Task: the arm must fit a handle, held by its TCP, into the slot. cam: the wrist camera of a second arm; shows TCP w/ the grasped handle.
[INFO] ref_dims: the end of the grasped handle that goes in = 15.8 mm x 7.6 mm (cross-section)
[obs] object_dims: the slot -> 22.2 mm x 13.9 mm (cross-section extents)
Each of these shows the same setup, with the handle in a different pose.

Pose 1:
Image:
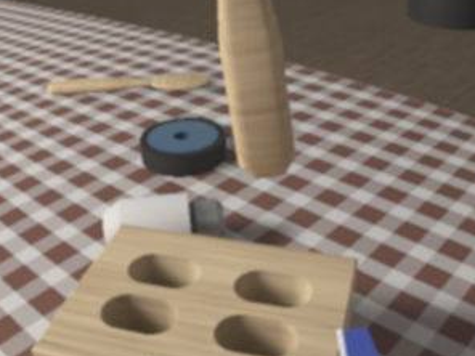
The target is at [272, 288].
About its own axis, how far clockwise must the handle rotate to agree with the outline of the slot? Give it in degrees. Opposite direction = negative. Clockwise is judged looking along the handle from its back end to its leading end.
16

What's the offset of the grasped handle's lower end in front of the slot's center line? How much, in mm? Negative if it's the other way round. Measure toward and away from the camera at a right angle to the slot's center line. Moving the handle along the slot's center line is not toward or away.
-18.3
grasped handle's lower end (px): [269, 173]
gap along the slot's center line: 26.2 mm

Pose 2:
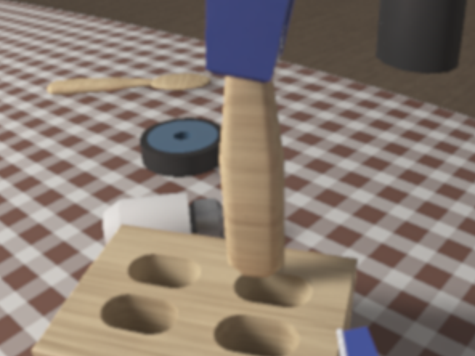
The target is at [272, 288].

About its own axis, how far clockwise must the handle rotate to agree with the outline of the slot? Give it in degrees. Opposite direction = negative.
4

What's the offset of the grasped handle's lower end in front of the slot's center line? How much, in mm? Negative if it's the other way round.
-4.1
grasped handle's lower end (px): [256, 271]
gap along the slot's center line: 2.9 mm
